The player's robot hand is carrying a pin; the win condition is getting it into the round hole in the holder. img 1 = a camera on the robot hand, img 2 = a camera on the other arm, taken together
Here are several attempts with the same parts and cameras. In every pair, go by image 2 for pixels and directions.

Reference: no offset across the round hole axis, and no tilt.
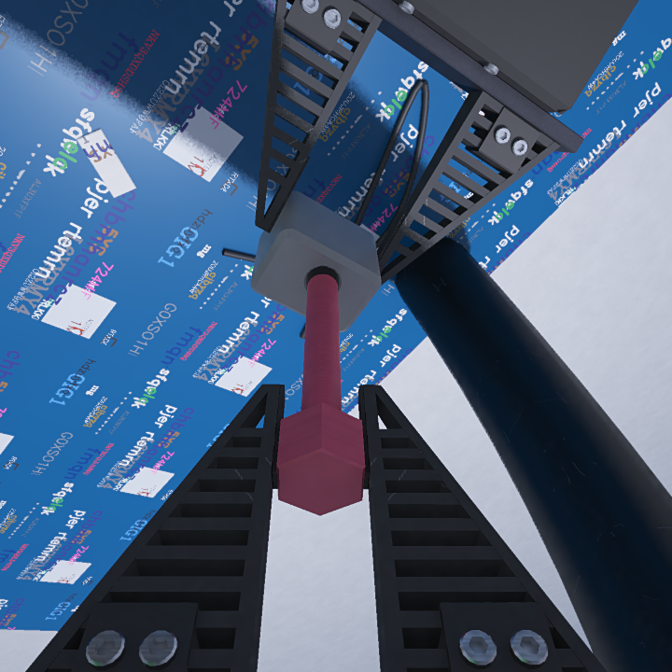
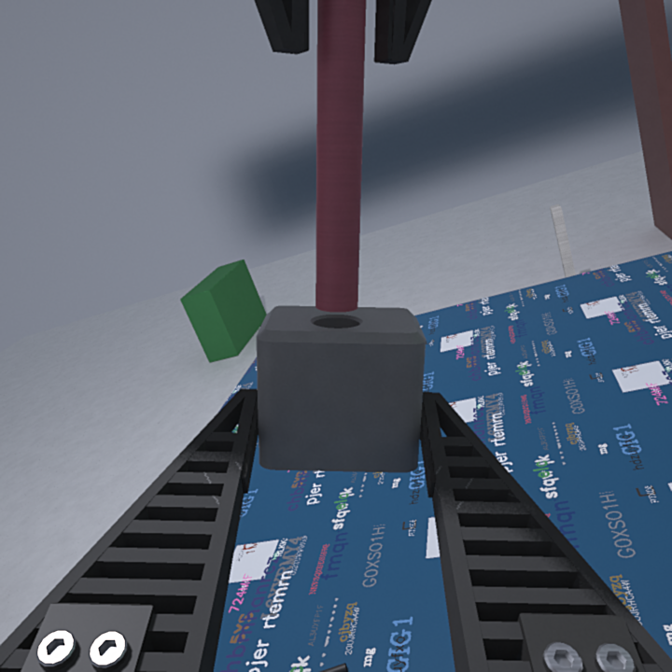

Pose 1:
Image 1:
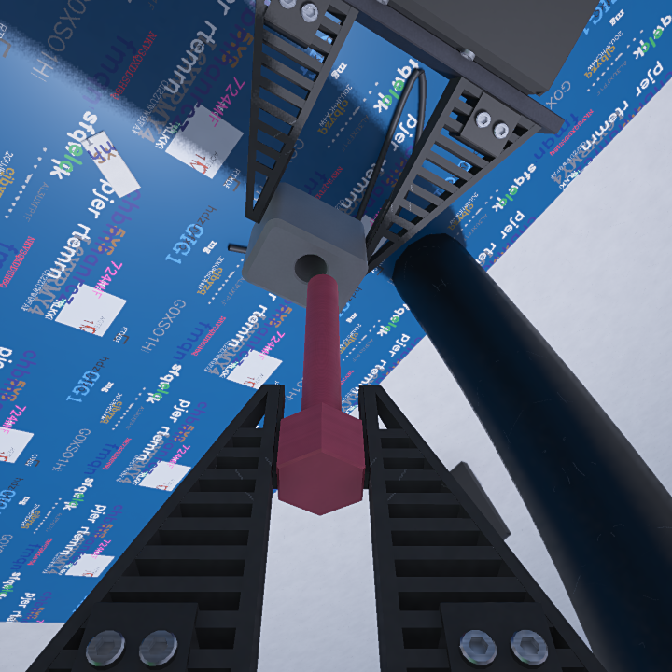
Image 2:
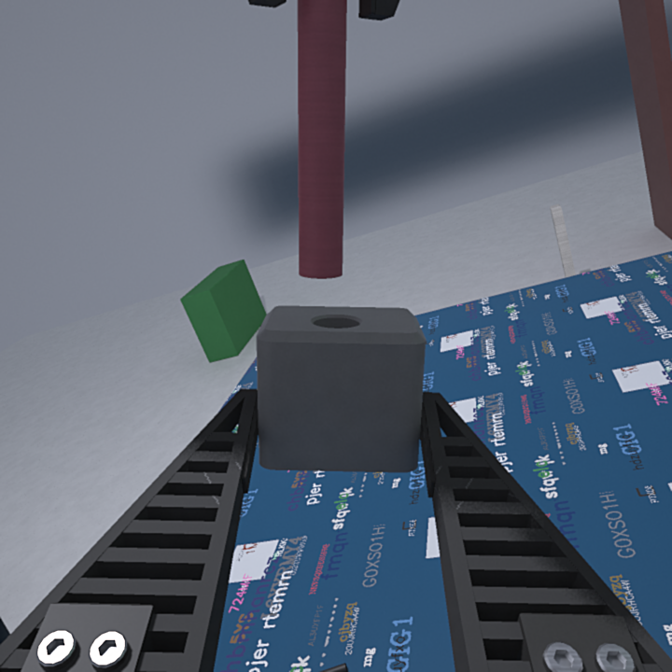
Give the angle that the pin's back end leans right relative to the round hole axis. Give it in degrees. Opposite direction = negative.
0
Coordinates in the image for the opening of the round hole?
(336, 321)
